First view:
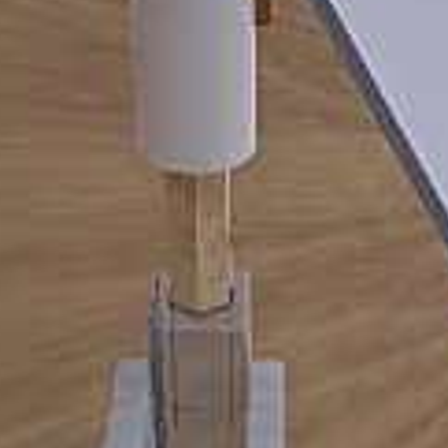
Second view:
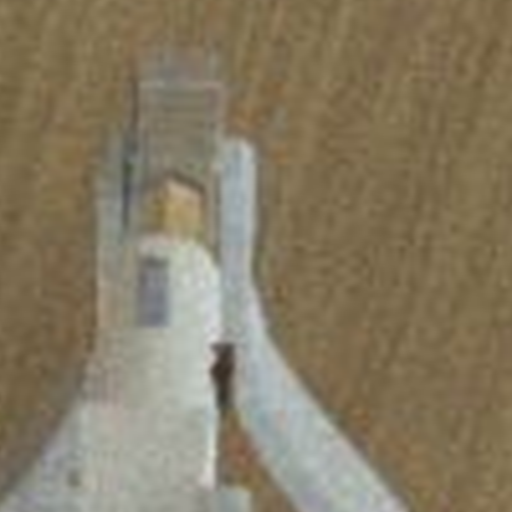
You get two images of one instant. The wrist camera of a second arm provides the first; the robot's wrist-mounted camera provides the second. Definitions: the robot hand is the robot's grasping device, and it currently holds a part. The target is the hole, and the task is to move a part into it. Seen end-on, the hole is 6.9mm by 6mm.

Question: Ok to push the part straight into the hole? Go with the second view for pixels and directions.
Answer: Yes. It's lined up and straight, so guide it straight in.
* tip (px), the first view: (200, 293)
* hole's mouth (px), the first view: (201, 296)
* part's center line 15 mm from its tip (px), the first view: (197, 157)
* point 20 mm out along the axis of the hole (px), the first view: (195, 111)
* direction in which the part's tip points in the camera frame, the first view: [-0.01, 0.80, 0.60]
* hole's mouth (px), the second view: (170, 204)
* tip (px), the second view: (170, 206)
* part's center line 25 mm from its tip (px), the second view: (159, 335)
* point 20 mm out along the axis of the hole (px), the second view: (161, 305)
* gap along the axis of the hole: 0.3 mm
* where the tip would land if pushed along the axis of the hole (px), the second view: (170, 204)
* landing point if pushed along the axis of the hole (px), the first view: (201, 296)
